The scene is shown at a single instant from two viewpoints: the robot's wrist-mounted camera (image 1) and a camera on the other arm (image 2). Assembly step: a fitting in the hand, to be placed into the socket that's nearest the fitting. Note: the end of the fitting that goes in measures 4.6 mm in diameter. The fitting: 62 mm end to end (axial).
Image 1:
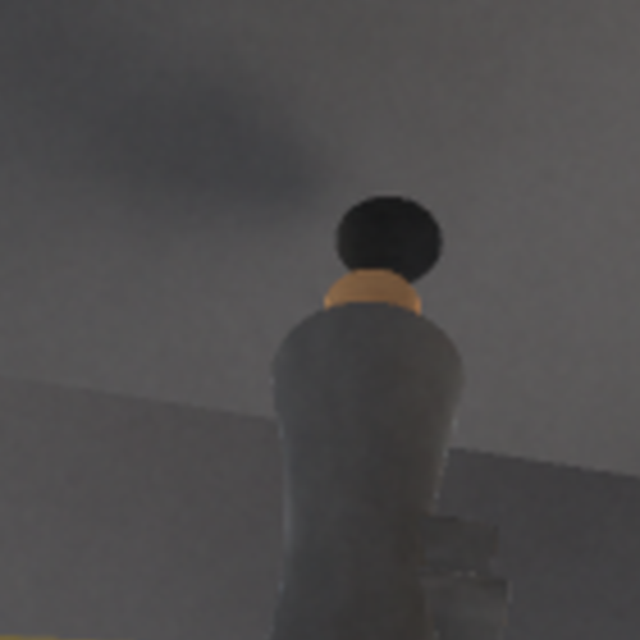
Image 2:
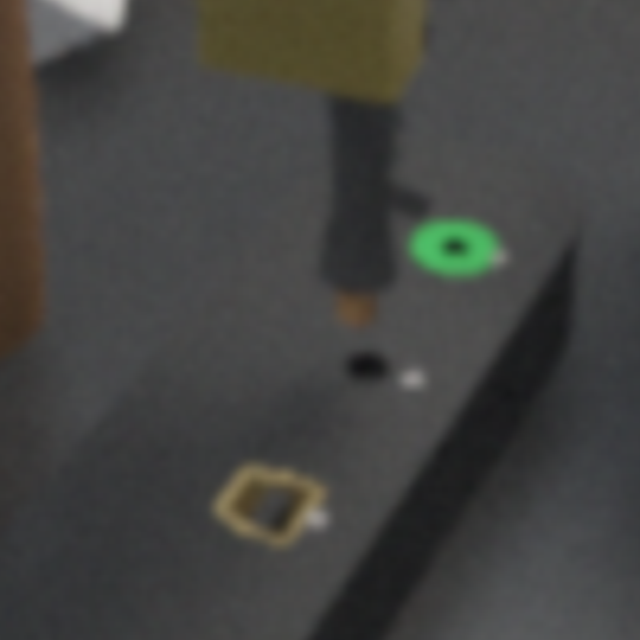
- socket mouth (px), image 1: (388, 241)
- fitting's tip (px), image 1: (372, 308)
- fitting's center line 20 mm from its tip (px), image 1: (356, 576)
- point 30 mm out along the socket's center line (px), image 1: (366, 636)
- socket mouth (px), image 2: (368, 366)
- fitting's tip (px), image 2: (357, 313)
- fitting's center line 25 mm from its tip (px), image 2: (361, 123)
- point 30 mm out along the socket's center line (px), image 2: (373, 142)
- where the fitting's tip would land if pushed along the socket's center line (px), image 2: (355, 367)
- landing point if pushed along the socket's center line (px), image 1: (378, 219)
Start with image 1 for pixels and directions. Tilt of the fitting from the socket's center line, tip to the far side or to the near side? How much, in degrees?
0 degrees
